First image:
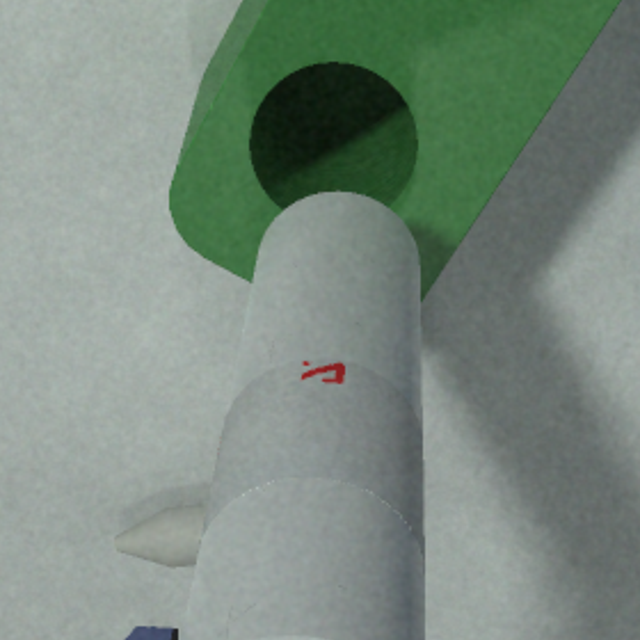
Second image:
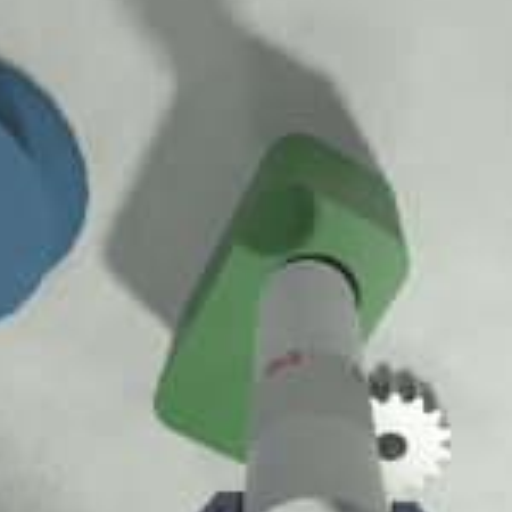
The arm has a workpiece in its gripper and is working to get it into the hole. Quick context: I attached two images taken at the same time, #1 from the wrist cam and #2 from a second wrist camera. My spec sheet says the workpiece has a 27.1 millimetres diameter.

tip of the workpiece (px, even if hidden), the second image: (307, 304)
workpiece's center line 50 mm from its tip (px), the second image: (310, 385)
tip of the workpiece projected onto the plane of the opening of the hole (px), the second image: (308, 267)
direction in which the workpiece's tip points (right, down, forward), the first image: [0.05, -0.56, 0.83]
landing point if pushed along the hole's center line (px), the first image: (340, 204)
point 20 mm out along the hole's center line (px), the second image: (312, 325)
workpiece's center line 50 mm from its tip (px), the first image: (325, 416)
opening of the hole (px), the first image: (333, 146)
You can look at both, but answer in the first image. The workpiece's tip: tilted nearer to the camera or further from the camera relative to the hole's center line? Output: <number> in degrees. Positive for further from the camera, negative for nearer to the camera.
-1
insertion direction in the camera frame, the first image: [0.02, -0.54, 0.84]
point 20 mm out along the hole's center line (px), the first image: (332, 185)
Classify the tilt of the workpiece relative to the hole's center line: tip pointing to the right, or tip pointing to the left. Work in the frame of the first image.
right
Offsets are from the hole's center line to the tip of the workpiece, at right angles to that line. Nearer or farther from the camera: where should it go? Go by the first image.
nearer
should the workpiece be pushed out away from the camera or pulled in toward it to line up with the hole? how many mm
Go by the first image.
pulled in toward the camera, 11 mm
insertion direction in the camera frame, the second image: [-0.01, -0.52, 0.86]
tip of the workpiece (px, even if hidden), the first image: (338, 266)
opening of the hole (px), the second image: (312, 299)
